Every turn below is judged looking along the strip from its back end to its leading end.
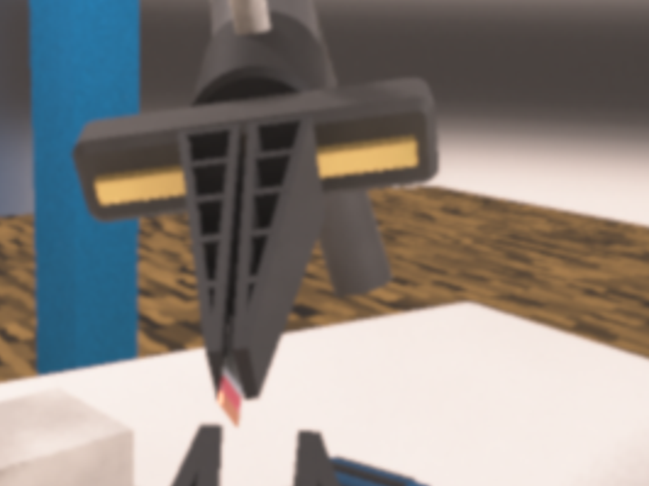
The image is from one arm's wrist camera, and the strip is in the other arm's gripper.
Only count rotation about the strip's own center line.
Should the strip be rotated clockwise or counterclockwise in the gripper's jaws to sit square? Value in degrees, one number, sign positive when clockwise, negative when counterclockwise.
-20
